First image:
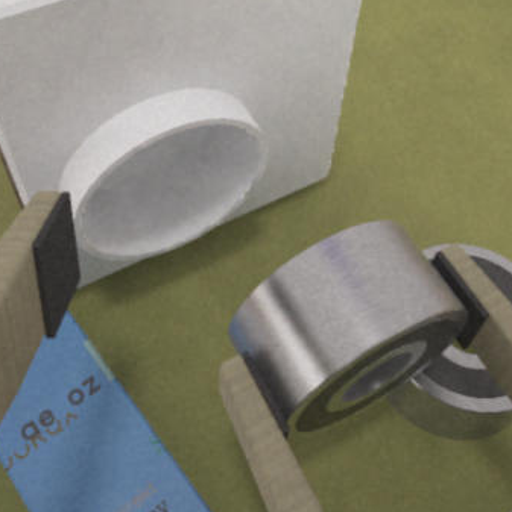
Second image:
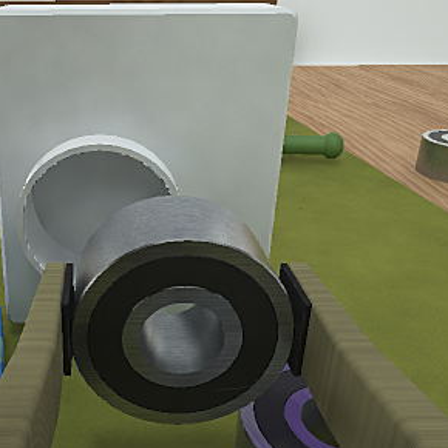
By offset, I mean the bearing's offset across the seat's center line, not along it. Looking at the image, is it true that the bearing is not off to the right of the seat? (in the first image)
No

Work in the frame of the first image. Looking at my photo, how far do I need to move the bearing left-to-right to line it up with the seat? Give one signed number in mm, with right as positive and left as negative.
-16 mm

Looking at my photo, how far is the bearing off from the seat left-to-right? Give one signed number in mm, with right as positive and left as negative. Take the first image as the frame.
+16 mm
